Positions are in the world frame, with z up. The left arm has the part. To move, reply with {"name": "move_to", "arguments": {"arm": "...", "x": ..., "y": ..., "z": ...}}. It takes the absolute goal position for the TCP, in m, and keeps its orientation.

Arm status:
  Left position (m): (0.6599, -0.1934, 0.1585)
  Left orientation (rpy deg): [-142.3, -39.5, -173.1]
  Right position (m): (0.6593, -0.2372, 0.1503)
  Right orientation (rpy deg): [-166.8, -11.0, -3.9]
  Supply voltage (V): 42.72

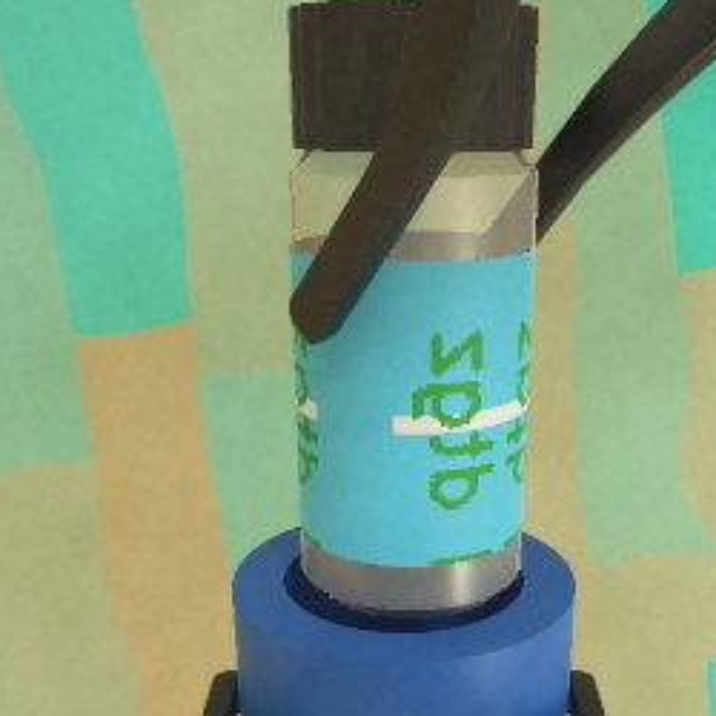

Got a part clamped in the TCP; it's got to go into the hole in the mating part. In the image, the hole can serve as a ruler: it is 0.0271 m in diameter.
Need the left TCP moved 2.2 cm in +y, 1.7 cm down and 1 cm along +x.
{"name": "move_to", "arguments": {"arm": "left", "x": 0.6699, "y": -0.1714, "z": 0.1415}}
